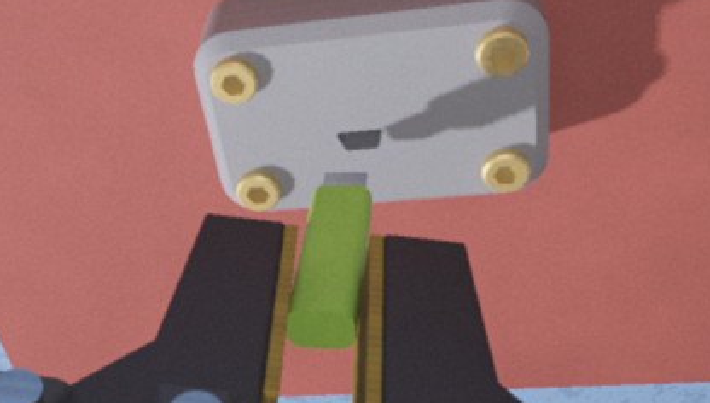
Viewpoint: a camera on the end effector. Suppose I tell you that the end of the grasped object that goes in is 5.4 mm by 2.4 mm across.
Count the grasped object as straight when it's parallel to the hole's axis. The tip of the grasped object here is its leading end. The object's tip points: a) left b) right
b
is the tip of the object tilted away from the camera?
yes
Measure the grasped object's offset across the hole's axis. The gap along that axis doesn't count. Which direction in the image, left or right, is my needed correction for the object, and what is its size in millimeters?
Right, 1.6 mm
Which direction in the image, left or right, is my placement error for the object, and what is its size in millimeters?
Left, 1.6 mm
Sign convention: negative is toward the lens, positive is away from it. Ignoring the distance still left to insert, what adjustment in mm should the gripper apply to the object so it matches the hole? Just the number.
-2.1
